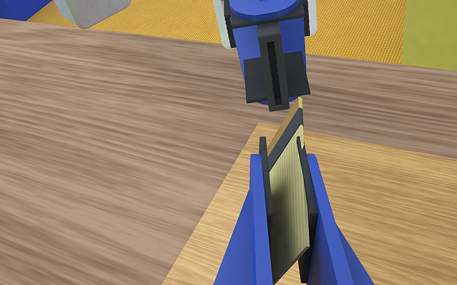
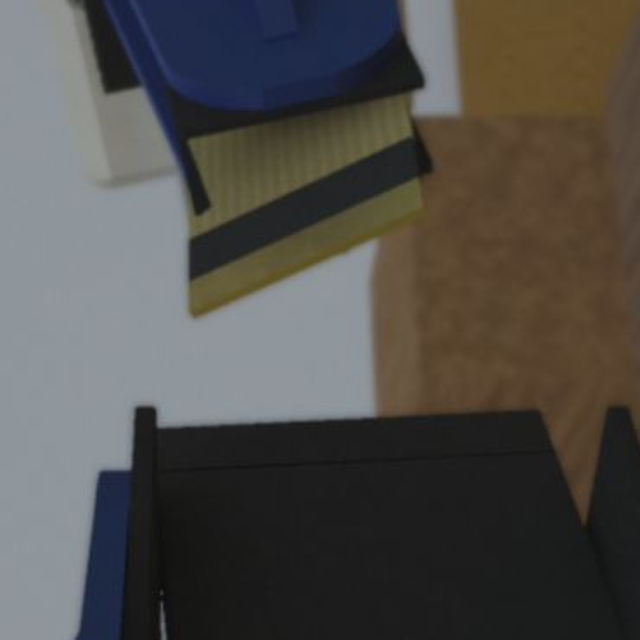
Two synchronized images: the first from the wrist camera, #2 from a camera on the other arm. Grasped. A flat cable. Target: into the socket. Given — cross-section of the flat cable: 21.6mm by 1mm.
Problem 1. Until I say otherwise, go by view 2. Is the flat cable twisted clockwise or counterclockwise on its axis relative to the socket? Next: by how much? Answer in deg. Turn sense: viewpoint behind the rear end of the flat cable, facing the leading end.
Clockwise, 30°
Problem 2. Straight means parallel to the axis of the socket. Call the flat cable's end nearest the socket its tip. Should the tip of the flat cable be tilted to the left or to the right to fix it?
The tip should be tilted to the right.
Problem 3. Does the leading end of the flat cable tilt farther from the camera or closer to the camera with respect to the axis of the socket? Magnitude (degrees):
Farther, 4°
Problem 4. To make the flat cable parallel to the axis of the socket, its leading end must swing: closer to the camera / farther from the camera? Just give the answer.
Closer
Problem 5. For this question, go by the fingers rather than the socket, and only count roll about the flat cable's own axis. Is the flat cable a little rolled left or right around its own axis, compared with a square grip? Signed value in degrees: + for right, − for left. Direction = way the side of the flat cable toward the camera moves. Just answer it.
-20
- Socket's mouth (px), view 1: x=274, y=75
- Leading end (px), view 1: x=282, y=126
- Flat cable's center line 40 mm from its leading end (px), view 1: x=283, y=262
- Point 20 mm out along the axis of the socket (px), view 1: x=280, y=115
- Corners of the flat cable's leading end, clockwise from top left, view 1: x=298, y=96, x=301, y=97, x=267, y=153, x=264, y=152
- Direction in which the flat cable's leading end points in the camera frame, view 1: [0.07, -0.71, 0.70]
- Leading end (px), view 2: x=305, y=264
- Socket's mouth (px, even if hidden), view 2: x=344, y=451
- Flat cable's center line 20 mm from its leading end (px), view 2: x=293, y=128
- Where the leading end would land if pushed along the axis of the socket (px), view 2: x=348, y=451
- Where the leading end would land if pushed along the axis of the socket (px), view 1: x=274, y=76
